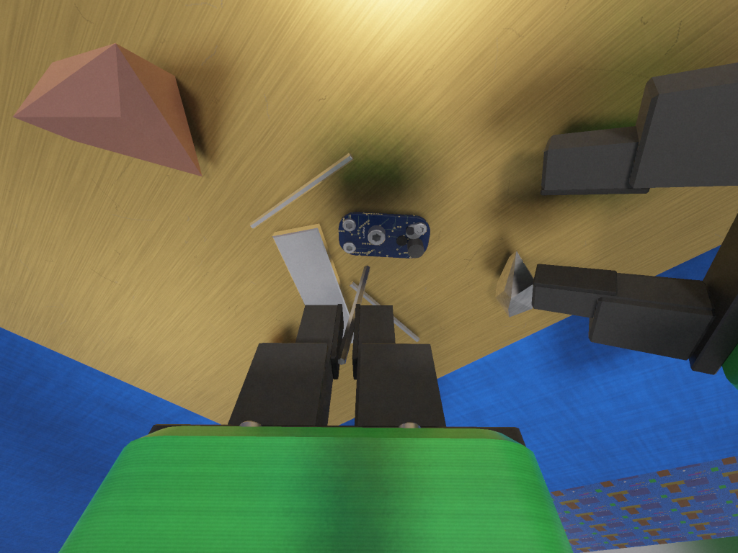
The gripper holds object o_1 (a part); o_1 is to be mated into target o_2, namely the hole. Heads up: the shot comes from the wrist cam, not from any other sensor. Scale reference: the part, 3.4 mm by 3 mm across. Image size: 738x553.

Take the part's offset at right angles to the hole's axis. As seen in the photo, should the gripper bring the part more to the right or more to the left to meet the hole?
It should bring it more to the right.
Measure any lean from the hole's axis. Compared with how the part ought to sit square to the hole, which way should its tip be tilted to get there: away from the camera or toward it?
Toward it
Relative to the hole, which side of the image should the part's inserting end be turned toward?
Left
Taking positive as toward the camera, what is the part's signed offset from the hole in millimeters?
-17.0 mm
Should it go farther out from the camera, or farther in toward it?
Farther in toward the camera, 17.0 mm.
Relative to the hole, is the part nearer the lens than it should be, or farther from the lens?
Farther
